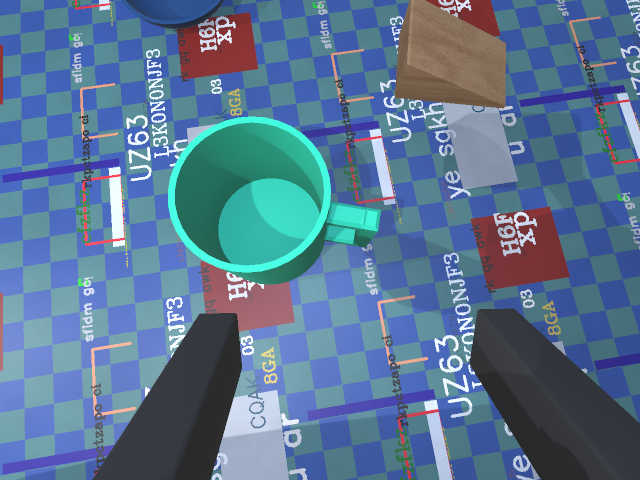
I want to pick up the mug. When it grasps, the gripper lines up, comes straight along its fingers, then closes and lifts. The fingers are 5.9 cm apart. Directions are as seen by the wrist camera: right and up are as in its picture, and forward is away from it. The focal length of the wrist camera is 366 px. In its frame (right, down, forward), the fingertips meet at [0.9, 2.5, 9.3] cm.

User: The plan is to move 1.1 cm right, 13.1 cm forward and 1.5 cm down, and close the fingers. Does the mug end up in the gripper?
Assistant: No

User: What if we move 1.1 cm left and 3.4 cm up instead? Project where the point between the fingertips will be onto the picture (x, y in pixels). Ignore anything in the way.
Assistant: [312, 205]

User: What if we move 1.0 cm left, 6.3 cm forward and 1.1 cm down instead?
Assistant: [318, 324]

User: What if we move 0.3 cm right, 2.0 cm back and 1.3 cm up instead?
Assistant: [380, 302]
